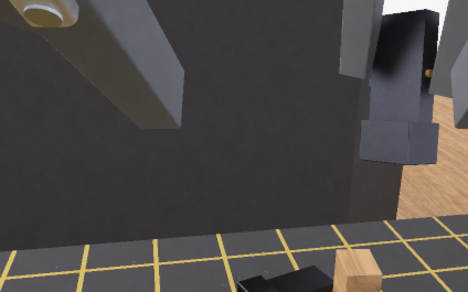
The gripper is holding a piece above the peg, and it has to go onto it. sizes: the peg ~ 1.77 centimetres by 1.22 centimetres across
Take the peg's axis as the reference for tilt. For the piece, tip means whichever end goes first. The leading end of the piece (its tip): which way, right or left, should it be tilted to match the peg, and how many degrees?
Left, 3°

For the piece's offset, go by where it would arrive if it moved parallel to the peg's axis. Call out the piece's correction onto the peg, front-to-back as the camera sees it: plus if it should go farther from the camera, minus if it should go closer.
-18 mm

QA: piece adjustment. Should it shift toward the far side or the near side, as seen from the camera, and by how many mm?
Near side, 18 mm

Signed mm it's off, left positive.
-9 mm

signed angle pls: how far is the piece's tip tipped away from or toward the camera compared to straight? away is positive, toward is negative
-14°

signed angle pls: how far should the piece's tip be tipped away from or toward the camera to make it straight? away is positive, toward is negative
+14°
